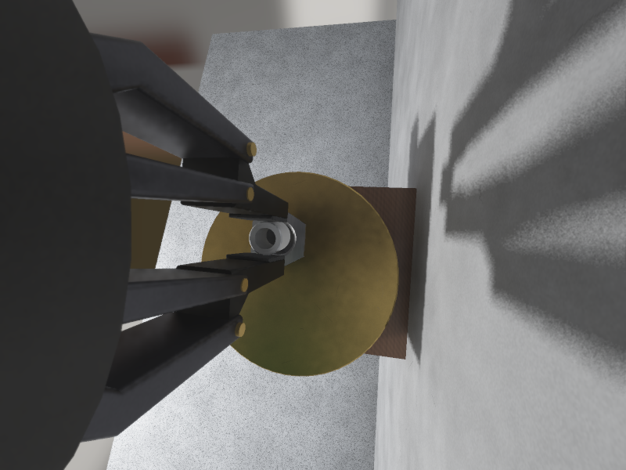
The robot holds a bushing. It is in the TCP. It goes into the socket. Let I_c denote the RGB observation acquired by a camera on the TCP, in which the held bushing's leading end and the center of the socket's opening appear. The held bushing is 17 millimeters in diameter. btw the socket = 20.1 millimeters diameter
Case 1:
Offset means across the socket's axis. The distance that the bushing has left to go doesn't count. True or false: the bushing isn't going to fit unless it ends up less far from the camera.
False
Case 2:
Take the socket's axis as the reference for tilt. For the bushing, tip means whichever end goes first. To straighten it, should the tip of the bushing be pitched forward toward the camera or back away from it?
The tip should be pitched forward toward the camera.
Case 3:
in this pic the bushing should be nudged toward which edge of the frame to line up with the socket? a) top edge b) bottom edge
b
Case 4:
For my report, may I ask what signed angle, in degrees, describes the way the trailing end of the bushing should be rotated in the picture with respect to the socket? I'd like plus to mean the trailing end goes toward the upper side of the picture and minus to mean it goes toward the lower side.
+4.6°
